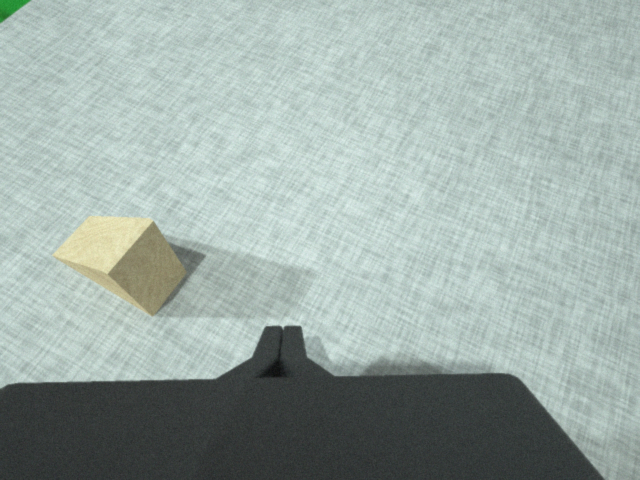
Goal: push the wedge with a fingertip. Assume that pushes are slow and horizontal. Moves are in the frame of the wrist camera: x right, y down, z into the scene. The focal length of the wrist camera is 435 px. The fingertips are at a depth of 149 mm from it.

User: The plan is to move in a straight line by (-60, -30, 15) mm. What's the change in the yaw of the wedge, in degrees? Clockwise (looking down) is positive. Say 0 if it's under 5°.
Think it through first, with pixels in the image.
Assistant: The push goes from (283, 344) to (129, 255).
In the image, it goes mostly left.
The center of mass is at (121, 258). Projected to the push's height, it's at (106, 242).
The push's line passes through the center of mass.
Pushing left, through the center of mass, slides it with almost no turn.
Answer: 0

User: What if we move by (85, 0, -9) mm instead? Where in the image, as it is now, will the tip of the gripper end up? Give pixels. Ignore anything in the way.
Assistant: (544, 351)

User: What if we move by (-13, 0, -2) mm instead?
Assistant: (245, 346)
